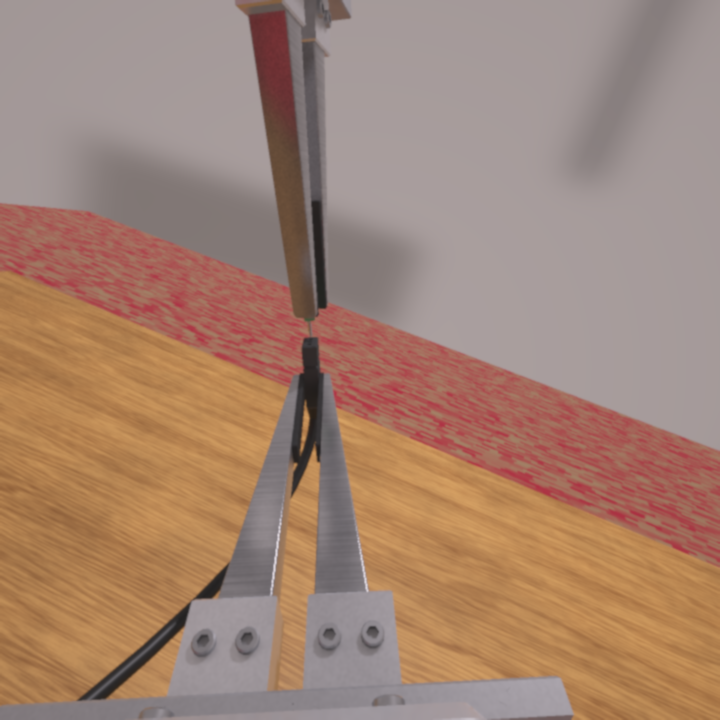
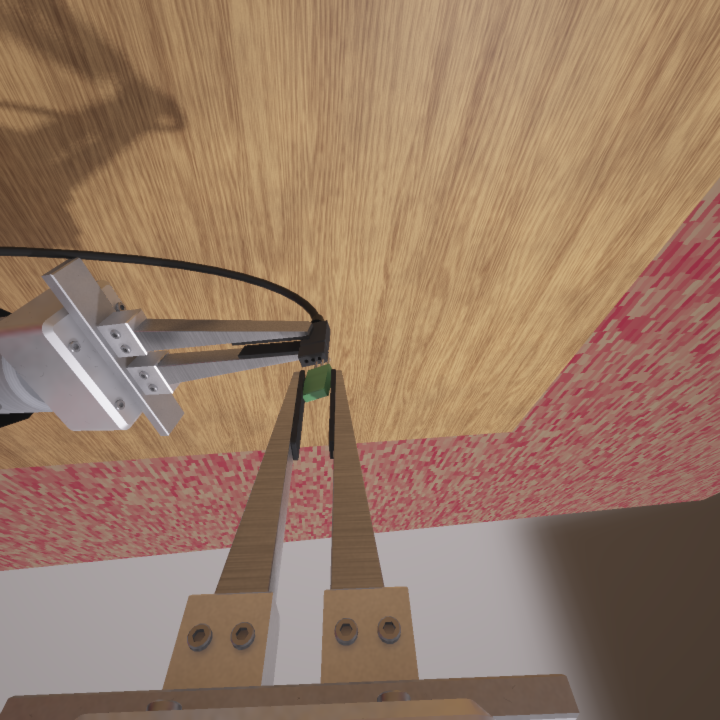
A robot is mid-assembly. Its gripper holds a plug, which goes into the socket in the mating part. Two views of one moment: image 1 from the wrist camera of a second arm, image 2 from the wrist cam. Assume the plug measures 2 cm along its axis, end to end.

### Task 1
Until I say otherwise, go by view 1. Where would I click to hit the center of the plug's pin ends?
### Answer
x=310, y=333
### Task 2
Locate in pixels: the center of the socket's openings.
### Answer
x=309, y=341
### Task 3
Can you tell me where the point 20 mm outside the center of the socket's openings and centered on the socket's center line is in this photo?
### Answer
x=305, y=283
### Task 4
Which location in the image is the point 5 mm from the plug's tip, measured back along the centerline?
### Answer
x=308, y=319
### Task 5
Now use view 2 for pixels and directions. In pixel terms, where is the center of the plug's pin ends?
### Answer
x=323, y=360
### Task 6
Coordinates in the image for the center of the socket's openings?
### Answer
x=312, y=360
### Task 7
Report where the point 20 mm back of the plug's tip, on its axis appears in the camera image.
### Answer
x=314, y=395
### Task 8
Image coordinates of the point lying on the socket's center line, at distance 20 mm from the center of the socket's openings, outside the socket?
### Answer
x=308, y=395
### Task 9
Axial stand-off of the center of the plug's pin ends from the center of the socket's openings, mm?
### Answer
1.6 mm
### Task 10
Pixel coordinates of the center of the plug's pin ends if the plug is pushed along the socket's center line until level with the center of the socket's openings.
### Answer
x=323, y=357
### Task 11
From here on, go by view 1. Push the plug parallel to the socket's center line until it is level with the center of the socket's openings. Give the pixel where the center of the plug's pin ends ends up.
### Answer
x=310, y=337
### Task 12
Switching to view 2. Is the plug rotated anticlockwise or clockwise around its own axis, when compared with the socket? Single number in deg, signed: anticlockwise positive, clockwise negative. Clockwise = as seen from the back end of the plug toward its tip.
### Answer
10
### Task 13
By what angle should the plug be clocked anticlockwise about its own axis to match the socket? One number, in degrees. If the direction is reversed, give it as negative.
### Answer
-10
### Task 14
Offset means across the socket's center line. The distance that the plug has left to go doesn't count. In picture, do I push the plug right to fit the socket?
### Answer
No
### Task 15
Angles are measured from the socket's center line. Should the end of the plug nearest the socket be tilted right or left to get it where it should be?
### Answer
left
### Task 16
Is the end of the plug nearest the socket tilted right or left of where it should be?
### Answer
right
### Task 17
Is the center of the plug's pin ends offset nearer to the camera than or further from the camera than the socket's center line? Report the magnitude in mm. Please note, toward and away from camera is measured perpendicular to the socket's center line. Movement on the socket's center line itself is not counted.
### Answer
nearer, 1.6 mm
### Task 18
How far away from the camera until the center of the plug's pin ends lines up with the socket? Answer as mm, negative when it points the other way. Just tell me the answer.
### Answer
1.6
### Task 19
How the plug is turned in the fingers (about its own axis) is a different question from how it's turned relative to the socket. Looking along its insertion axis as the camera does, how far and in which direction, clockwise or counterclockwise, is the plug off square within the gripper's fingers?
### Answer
It's 23° counterclockwise off square in the fingers.
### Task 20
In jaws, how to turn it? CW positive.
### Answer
+23°
